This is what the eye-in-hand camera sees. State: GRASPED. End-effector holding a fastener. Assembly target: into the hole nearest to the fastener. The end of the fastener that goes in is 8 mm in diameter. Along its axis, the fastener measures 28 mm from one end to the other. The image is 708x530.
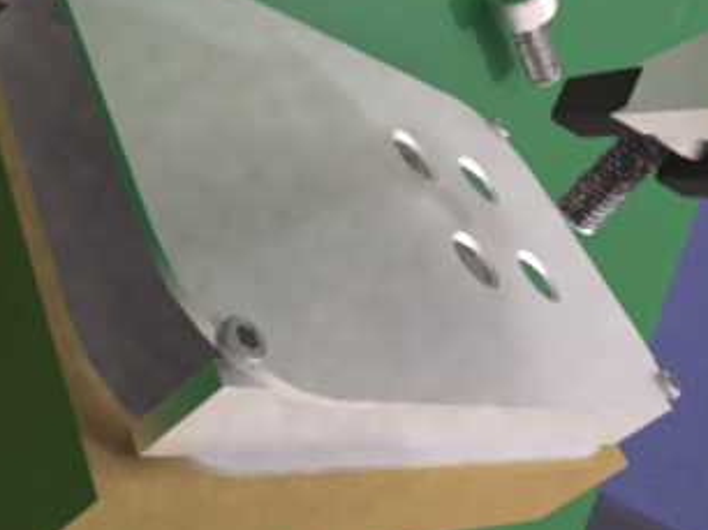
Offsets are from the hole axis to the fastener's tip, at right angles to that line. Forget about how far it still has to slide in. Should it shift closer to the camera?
No

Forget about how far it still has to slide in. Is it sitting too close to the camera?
Yes

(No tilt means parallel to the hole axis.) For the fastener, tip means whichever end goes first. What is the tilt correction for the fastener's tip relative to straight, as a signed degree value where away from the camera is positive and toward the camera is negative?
-8°

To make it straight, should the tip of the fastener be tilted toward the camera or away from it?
The tip should be tilted 8° toward the camera.

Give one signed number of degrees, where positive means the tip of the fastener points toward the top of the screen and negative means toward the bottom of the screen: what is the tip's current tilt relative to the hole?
-8

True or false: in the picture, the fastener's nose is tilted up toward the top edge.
False

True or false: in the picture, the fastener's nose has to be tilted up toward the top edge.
True

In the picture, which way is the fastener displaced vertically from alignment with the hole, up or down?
Up

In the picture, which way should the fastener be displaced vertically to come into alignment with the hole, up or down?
Down

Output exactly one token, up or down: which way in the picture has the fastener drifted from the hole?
up
